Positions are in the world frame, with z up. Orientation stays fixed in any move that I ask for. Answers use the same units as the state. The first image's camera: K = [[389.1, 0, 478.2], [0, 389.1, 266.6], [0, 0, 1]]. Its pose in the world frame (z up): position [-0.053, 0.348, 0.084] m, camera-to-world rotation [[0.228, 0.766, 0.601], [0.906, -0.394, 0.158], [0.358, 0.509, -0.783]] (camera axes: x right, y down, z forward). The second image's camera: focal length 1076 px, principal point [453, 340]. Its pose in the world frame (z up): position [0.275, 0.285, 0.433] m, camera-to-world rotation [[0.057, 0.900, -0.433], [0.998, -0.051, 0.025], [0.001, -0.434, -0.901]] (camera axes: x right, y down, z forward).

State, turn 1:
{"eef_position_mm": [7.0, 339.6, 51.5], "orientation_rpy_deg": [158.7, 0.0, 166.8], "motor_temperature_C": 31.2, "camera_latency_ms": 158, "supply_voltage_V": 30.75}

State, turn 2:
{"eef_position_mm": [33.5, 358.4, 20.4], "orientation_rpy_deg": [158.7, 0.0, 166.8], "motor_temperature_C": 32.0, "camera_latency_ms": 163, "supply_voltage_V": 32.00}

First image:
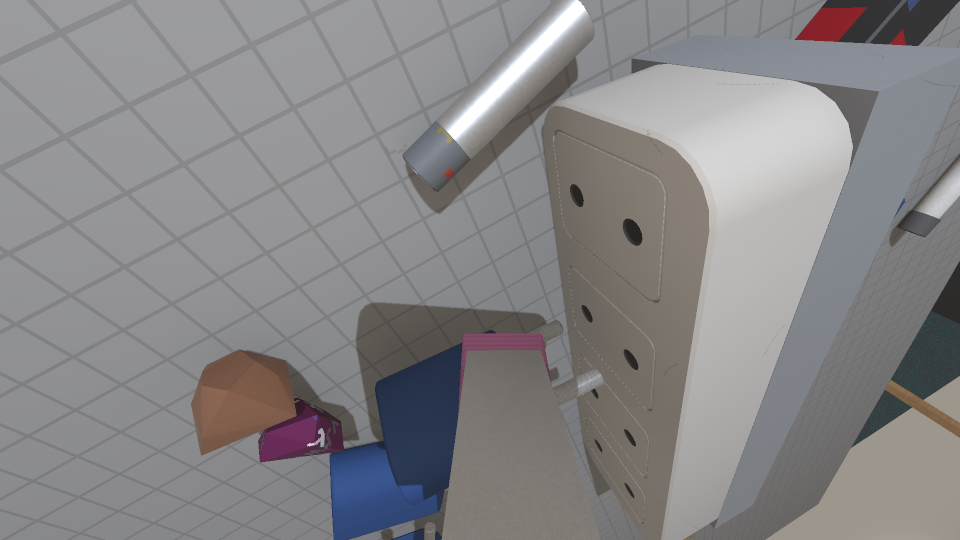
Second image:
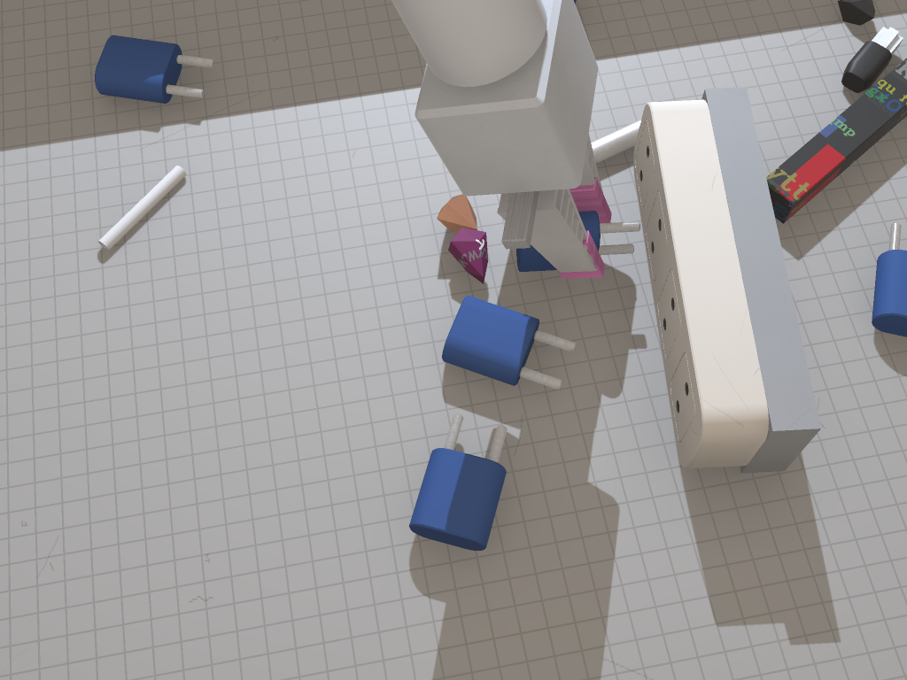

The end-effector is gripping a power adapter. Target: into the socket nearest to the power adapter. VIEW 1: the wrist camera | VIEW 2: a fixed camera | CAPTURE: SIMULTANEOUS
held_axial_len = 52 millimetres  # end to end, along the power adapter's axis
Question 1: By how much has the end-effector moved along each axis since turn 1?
[26.5, 18.8, -31.1]
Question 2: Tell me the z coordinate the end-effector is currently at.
20.4 mm
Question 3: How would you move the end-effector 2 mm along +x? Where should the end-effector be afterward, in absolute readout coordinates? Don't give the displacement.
[35.5, 358.4, 20.4]
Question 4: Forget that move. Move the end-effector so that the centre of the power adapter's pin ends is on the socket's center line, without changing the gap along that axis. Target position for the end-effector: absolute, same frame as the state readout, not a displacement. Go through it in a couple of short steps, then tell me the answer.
Now at [33.5, 358.4, 20.4]
Move by [0.0, 0.0, 0.1]
x: 33.5 + 0.0 = 33.5
y: 358.4 + 0.0 = 358.4
z: 20.4 + 0.1 = 20.5
So: [33.5, 358.4, 20.5]
